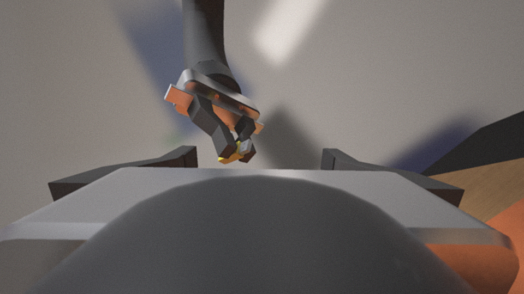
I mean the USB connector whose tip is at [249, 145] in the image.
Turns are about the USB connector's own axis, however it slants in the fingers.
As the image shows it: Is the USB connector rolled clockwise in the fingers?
Yes
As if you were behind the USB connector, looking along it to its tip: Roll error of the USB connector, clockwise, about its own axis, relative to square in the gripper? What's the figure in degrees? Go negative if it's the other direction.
-17
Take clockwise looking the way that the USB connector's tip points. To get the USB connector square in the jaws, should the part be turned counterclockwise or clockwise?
Clockwise
